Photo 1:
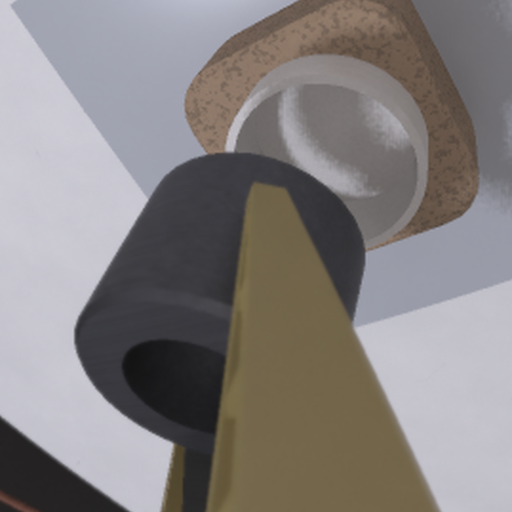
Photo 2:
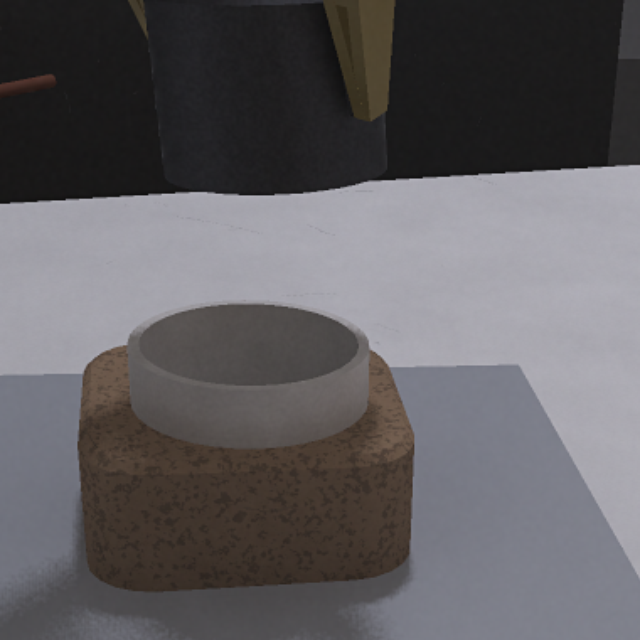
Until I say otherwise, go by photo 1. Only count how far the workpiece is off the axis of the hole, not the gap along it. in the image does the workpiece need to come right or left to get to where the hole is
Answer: right

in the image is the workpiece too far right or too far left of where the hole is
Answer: too far left

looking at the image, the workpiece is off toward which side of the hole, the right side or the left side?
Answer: the left side

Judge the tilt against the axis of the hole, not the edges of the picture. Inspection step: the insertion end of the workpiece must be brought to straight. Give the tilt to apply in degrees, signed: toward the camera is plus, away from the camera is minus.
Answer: -5°

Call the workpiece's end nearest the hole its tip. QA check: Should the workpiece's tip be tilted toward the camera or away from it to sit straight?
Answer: The tip should be tilted 5° away from the camera.
